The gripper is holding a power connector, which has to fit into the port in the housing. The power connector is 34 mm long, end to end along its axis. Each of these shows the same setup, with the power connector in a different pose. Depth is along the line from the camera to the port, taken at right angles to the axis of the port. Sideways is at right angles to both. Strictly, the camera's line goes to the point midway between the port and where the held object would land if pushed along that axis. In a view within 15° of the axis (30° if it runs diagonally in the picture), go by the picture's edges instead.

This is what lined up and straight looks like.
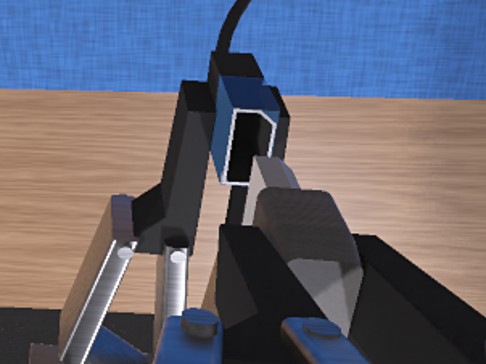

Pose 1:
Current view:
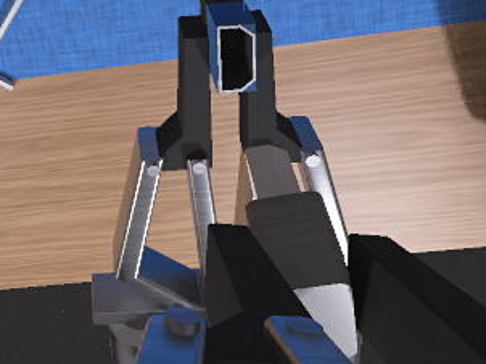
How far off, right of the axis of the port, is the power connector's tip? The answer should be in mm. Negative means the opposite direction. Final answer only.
-4

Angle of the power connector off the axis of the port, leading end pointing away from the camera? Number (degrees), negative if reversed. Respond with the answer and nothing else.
-13

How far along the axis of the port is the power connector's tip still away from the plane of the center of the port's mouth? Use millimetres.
56 mm

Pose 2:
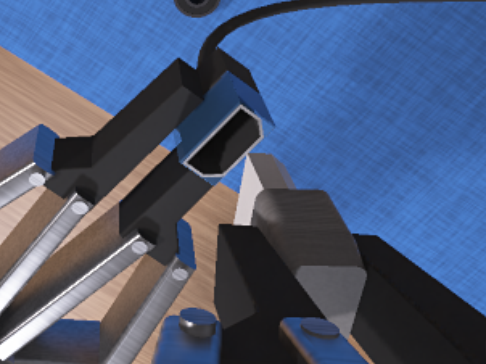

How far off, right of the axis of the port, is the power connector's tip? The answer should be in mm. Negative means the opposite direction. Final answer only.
+4

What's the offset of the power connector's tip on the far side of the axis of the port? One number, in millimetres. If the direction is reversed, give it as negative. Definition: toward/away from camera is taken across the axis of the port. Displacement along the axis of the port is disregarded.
0

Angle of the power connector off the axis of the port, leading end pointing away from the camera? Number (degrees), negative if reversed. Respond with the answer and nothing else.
-4

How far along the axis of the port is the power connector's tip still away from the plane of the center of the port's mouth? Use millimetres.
19 mm

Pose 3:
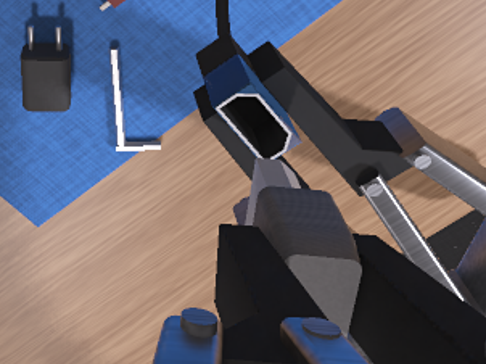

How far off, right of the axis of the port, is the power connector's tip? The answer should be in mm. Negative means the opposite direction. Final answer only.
-4

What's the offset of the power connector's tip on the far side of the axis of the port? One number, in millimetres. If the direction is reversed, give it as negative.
+1

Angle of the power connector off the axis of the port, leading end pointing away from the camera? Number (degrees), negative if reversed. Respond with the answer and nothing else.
+2

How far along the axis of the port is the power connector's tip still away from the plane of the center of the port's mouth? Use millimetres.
26 mm

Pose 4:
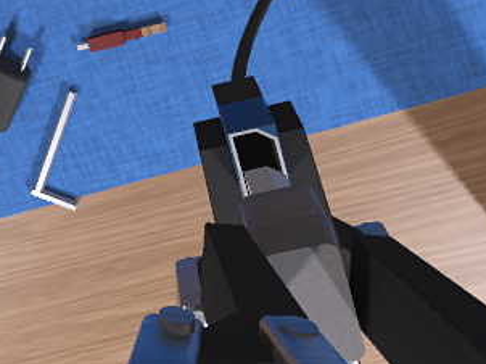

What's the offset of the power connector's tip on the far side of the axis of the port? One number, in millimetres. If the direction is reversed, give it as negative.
+3

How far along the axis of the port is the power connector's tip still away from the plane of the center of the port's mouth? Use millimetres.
11 mm

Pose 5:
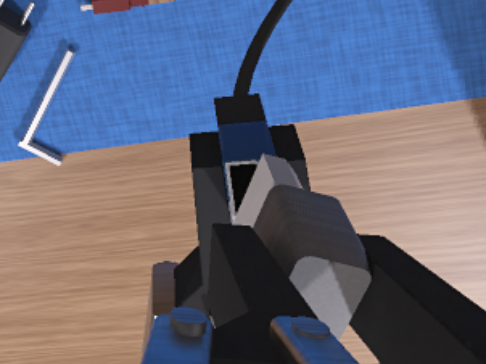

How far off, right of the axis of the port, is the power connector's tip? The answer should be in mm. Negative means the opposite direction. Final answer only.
+3

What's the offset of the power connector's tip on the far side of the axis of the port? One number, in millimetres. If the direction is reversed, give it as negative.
-2

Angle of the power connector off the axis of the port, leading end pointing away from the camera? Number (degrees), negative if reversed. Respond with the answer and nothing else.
-4

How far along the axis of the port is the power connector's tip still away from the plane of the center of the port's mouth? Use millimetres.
1 mm

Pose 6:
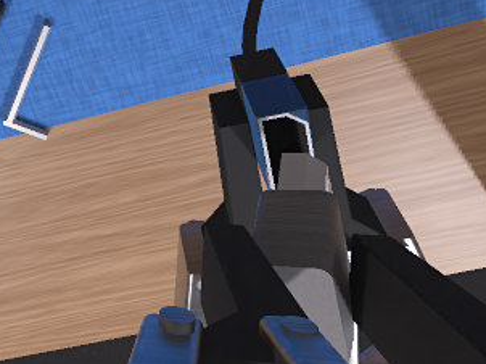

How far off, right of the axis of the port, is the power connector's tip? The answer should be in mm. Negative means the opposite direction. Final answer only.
+1

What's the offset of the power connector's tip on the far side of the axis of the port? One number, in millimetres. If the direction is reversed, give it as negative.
+3

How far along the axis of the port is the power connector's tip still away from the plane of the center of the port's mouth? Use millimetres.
9 mm

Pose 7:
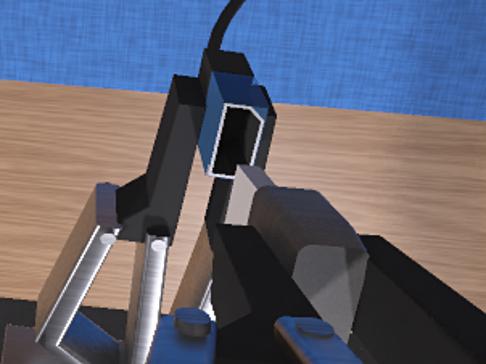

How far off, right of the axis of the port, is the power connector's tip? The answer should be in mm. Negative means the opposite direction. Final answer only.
-3

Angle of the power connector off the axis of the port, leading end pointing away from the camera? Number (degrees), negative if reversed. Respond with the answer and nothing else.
+4

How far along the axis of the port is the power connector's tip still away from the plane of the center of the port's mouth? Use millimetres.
24 mm
